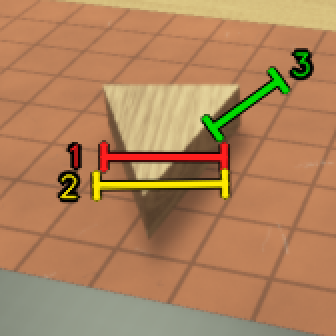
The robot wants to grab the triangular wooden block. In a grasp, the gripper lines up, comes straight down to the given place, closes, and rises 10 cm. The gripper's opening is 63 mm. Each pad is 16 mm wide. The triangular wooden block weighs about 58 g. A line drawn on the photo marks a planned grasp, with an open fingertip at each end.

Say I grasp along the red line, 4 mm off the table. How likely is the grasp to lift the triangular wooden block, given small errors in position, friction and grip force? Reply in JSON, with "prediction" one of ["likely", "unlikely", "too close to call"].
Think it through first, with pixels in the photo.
Open fingertips: [103, 156] and [224, 157]
Way in: clear.
The fingers overlap it by 21 mm from their tips.
Width at the pads: 51 mm
Once gripped, the pads press on it about 20° from head-on.
Weight: about 58 g
Center of mass: [165, 138], 5 mm horizontally from the middle of where it's gripped
The pads can hold that.
Answer: {"prediction": "likely"}
